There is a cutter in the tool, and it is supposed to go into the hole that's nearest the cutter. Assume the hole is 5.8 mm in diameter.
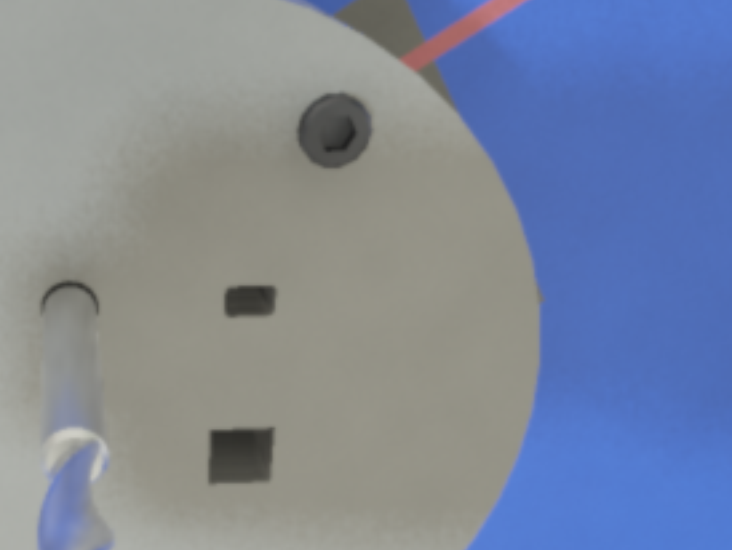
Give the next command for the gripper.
It's lined up and straight, so push it straight in.
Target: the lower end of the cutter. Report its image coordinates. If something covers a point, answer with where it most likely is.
(69, 309)
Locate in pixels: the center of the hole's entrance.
(69, 308)
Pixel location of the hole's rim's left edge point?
(40, 309)
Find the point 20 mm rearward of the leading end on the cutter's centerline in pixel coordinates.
(72, 403)
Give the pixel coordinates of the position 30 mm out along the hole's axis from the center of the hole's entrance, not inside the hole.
(74, 464)
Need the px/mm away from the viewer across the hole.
9.4
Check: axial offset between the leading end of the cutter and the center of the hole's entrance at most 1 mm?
yes
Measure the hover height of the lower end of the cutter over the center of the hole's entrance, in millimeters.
0.1 mm
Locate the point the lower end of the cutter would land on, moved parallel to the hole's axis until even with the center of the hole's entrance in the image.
(69, 309)
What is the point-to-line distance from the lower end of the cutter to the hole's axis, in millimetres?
0.1 mm
